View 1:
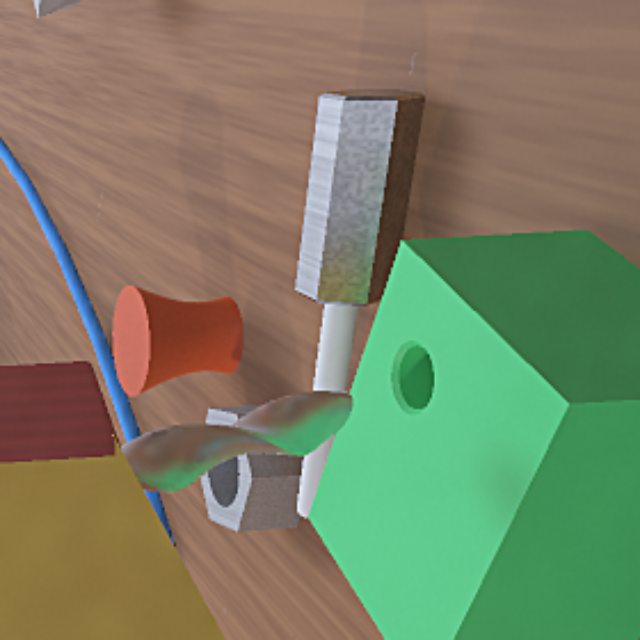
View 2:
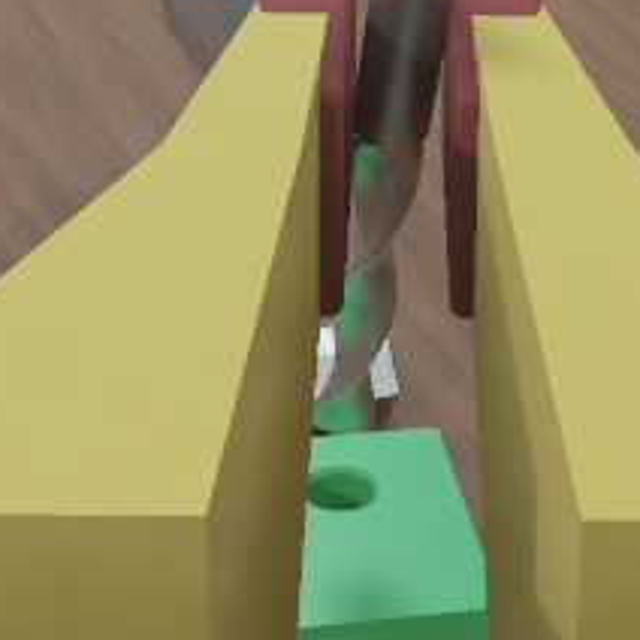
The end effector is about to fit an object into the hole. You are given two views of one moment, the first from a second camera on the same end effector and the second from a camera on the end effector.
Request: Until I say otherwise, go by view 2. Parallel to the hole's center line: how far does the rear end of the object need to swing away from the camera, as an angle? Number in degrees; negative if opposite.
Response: 19.1
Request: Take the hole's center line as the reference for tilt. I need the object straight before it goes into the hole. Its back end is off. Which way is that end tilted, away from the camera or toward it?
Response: Toward the camera.
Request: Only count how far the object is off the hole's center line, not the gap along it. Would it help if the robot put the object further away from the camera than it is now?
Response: Yes
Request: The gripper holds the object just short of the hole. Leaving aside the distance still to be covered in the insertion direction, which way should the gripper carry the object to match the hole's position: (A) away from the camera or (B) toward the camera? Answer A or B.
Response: A
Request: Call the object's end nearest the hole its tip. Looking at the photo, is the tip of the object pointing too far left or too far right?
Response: It's pointing too far left.
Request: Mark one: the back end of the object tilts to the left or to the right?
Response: right
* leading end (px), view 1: [335, 415]
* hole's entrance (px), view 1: [412, 378]
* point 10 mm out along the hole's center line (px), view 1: [316, 383]
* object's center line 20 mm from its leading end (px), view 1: [174, 458]
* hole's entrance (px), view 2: [340, 488]
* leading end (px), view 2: [339, 420]
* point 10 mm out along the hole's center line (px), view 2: [340, 393]
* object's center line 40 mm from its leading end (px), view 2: [398, 75]
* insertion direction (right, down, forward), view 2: [-0.01, 0.94, 0.34]
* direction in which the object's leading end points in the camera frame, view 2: [-0.14, 0.77, 0.62]
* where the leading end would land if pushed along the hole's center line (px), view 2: [339, 515]
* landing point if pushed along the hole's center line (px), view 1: [431, 409]
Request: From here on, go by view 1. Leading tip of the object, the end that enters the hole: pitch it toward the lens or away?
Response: Toward the lens
